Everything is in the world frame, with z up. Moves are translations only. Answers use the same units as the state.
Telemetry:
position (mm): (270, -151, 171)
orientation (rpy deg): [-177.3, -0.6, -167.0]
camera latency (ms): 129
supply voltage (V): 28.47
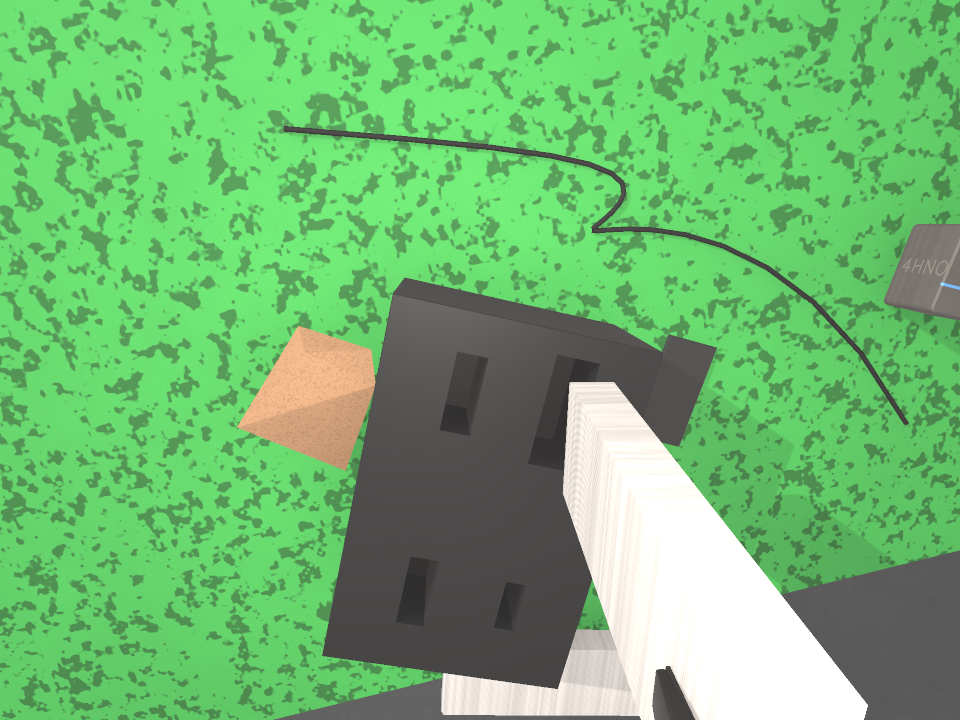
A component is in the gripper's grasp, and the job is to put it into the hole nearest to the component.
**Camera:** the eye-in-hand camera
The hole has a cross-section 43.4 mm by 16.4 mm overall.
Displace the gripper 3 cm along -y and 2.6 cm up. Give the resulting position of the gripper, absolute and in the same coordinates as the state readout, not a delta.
(270, -181, 197)
